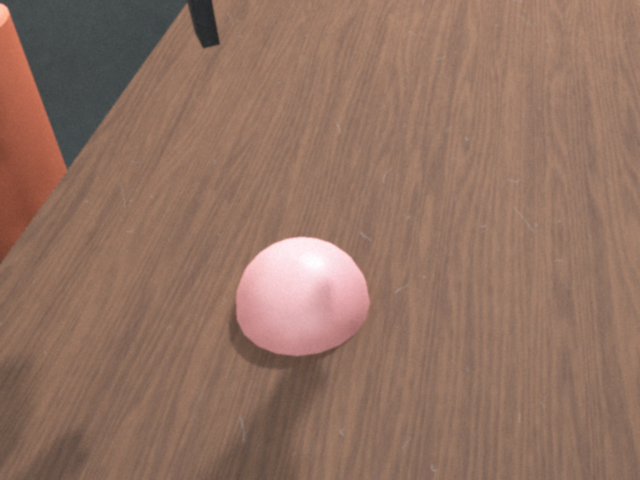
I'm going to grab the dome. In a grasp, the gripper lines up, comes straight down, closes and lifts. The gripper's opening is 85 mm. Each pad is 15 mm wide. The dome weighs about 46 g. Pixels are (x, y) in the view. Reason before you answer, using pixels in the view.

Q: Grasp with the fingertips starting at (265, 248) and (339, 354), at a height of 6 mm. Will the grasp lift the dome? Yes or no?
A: Way in: clear.
The fingers overlap it by 27 mm from their tips.
Width at the pads: 64 mm
Once gripped, the pads press on it about 15° from head-on.
Weight: about 46 g
Center of mass: (300, 286), 1 mm horizontally from the middle of where it's gripped
The pads can hold that.
Answer: Yes
